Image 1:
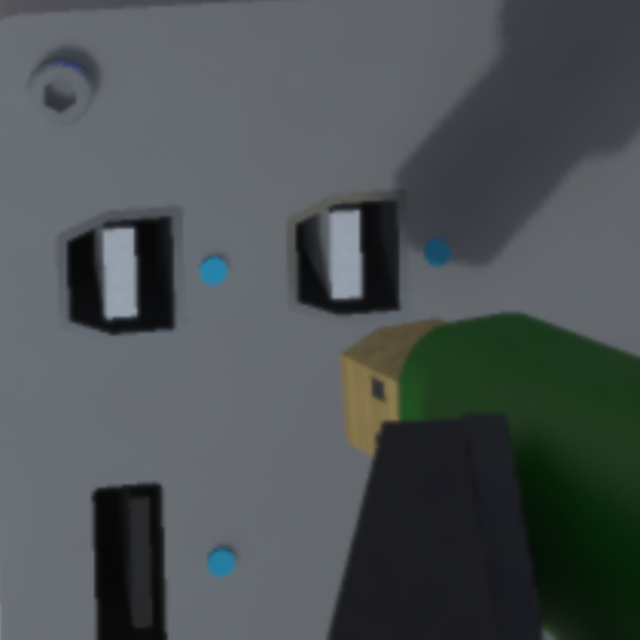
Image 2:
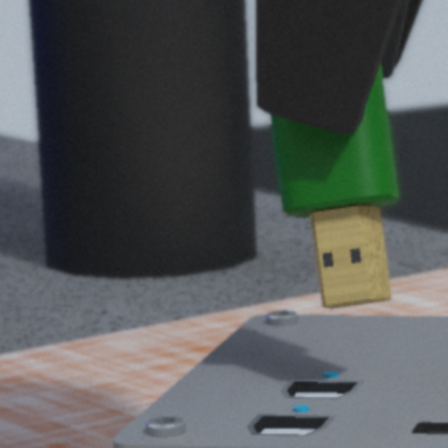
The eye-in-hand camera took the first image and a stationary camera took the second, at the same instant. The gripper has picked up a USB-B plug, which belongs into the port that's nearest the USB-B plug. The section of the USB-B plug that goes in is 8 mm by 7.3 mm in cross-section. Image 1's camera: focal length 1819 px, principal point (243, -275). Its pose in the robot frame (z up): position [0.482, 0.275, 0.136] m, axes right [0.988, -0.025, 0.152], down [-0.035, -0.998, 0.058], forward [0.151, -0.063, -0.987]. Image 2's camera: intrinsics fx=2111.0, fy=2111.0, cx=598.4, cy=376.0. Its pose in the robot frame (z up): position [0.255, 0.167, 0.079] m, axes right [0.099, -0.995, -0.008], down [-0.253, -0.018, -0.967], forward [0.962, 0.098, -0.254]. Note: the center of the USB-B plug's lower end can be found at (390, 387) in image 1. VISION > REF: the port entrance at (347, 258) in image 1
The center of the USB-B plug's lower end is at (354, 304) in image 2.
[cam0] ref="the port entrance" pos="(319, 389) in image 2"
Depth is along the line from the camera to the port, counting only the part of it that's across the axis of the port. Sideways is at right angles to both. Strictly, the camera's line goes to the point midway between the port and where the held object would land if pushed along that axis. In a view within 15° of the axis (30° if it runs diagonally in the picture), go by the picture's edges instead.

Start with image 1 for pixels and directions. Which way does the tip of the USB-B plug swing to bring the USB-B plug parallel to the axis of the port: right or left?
right

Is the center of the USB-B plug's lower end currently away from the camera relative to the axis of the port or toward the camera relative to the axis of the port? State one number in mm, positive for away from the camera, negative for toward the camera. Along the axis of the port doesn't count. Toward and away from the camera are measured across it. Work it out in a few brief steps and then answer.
Image 1: tip at (390, 387), port at (347, 258)
Image 2: tip at (354, 304), port at (319, 389)
Let g be the gap along the axis, d the offset away from image 1's camera, and s the offset to the right in image 1
s ≈ -1.9 mm
In image 1 it looks 8.4 mm out along the axis: 0.39 g + 0.92 d + 0.02 s = 8.4
In image 2 it looks 10.5 mm out along the axis: 0.97 g + 0.06 d + 0.25 s = 10.5
Solving: g = 11.0 mm, d = 4.5 mm
Answer: 4.5

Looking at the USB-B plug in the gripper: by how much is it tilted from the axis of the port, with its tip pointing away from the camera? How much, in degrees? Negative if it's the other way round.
1
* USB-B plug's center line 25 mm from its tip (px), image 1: (601, 495)
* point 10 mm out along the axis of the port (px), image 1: (379, 310)
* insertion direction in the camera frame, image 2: [0.01, 0.97, 0.25]
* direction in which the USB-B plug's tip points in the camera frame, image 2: [0.13, 0.99, 0.00]
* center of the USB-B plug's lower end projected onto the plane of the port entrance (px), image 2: (358, 389)
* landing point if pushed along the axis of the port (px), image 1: (355, 323)

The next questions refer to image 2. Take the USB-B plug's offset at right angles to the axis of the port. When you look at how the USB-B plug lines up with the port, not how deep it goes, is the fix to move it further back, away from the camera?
Yes
